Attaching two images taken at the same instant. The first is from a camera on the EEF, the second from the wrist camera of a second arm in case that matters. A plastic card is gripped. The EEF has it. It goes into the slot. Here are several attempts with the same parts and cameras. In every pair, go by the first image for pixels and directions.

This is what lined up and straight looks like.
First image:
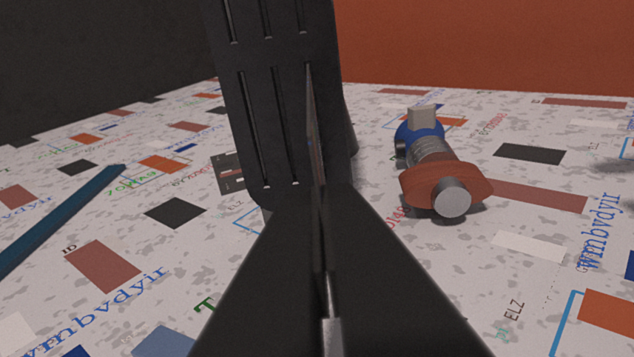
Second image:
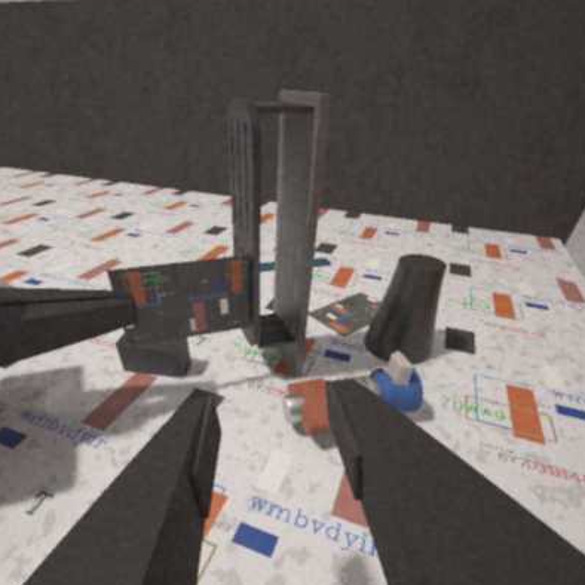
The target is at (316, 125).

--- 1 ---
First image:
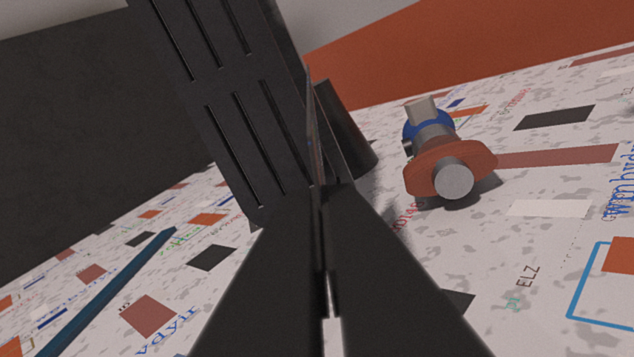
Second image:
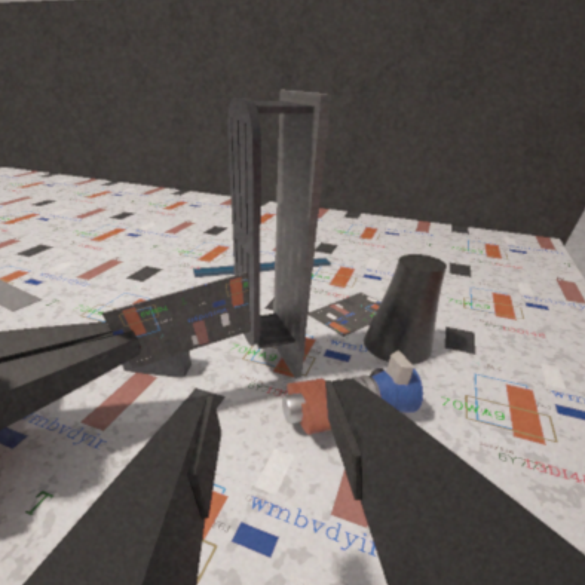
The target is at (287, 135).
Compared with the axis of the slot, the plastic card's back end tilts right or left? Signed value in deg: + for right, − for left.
5

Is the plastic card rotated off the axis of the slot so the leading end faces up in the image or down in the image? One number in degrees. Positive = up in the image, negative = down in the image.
6

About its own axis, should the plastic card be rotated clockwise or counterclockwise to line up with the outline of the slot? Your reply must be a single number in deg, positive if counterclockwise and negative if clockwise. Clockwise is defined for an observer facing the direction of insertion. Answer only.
16
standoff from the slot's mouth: 4 mm

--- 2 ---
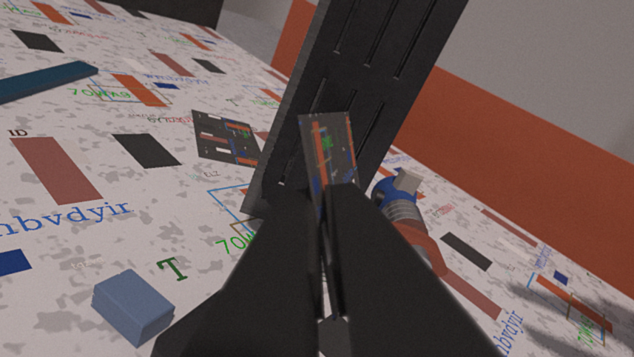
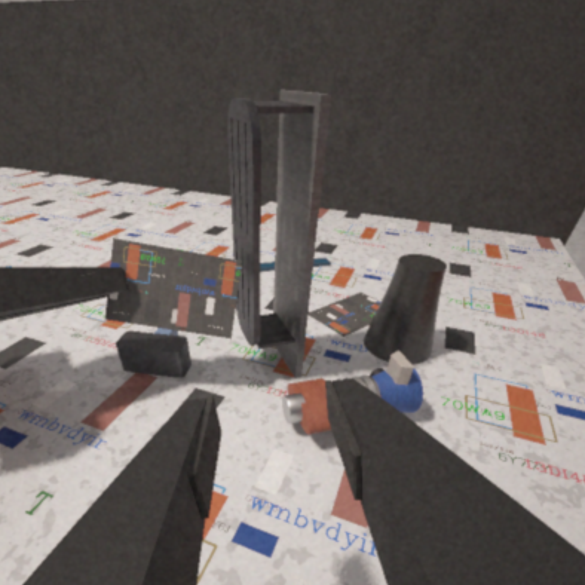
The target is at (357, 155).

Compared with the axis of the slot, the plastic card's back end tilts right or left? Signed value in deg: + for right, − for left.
-8

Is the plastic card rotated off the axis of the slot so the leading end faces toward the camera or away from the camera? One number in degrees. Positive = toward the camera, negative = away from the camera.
-19

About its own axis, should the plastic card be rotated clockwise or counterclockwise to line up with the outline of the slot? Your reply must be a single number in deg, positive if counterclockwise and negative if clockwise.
-34
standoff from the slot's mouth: 9 mm
